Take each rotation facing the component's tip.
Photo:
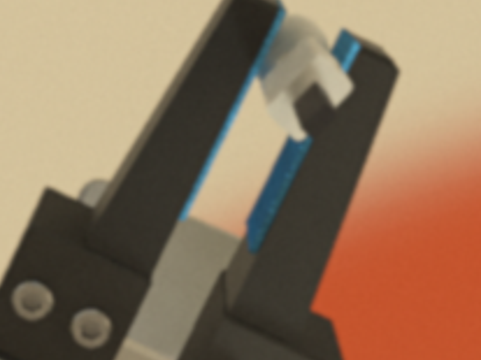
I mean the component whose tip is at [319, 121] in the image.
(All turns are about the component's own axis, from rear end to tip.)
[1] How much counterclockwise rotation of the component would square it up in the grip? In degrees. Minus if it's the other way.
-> 17.7

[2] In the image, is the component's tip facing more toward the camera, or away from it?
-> toward
